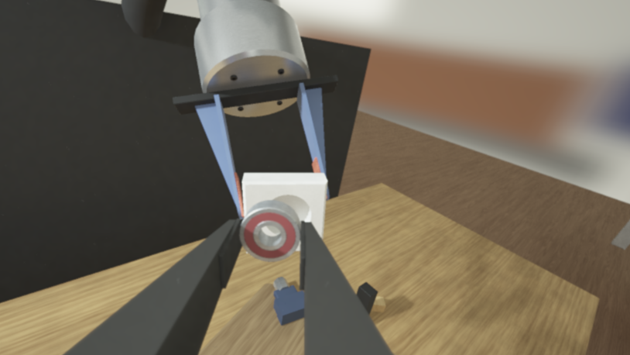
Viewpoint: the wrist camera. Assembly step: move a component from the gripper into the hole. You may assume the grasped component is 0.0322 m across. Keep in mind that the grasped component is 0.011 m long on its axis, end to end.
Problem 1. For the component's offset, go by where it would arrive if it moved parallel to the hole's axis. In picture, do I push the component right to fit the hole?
Yes
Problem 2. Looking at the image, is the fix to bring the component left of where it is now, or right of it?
The fix is to bring it right.
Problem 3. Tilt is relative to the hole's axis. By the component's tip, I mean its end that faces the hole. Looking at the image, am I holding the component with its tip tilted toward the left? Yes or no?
No
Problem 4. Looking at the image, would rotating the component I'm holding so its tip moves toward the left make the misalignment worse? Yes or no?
No
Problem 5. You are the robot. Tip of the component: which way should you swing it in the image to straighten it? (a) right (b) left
b
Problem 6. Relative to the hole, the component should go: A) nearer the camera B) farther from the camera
B
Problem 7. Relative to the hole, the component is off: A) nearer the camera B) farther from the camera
A
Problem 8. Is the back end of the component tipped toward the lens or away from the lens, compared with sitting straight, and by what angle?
Toward the lens, 4.7°
